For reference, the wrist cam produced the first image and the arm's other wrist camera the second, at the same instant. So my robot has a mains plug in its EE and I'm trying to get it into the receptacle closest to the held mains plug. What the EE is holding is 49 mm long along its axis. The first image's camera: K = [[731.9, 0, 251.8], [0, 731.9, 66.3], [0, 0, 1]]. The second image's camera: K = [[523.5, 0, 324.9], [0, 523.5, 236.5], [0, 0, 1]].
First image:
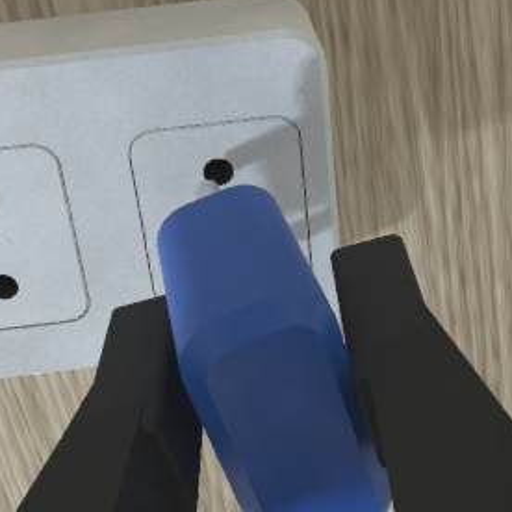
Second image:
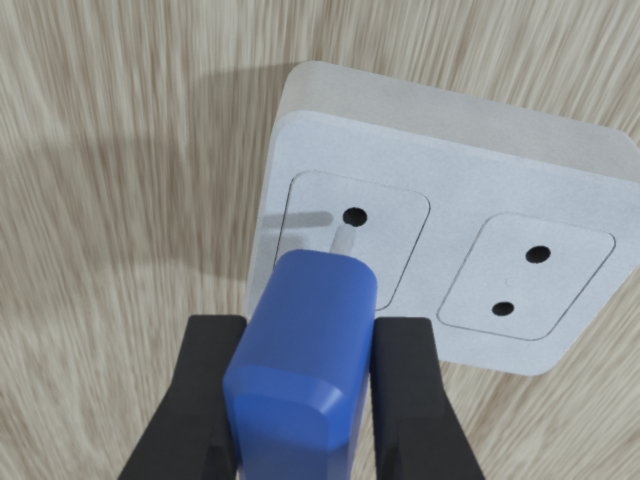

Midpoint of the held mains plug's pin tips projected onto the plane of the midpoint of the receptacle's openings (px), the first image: (223, 217)
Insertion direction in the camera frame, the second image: [0.06, -0.64, 0.77]
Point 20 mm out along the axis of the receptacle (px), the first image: (226, 283)
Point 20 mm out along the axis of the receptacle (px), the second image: (342, 312)
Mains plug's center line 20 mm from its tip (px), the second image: (326, 328)
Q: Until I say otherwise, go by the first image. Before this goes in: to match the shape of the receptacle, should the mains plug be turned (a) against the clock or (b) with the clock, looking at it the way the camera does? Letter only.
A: b
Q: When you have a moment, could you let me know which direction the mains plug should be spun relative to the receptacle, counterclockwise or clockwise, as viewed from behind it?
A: Clockwise
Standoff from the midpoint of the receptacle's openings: 5.3 mm
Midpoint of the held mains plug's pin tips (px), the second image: (345, 264)
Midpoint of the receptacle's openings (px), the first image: (224, 217)
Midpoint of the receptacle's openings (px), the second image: (345, 248)
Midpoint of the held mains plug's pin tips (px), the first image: (223, 233)
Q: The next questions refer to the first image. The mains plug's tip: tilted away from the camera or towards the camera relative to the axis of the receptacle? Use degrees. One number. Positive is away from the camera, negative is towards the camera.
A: +1
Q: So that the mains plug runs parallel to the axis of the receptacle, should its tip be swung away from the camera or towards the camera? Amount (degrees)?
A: 1 degree towards
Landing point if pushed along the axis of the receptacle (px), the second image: (346, 248)
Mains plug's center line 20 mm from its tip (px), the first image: (247, 301)
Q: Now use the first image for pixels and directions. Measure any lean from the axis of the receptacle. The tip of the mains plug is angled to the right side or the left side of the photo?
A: It is angled to the left side.
